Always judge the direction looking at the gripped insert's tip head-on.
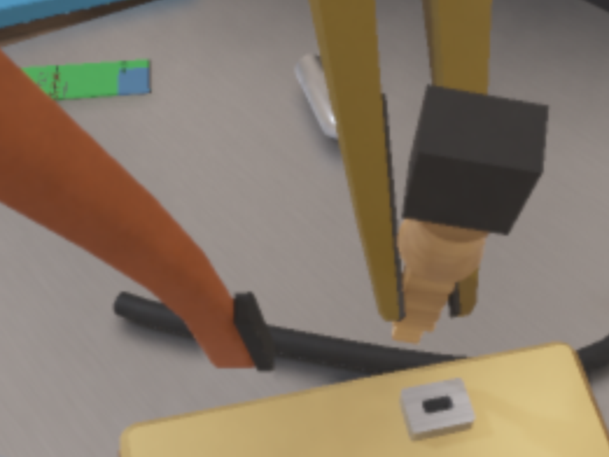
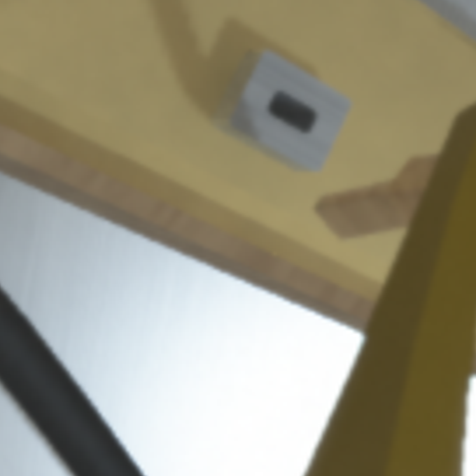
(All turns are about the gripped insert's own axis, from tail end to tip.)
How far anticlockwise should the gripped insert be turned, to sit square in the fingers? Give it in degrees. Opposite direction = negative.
-14
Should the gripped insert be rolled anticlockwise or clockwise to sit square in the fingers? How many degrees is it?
14° clockwise
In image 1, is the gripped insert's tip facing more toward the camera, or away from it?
Away
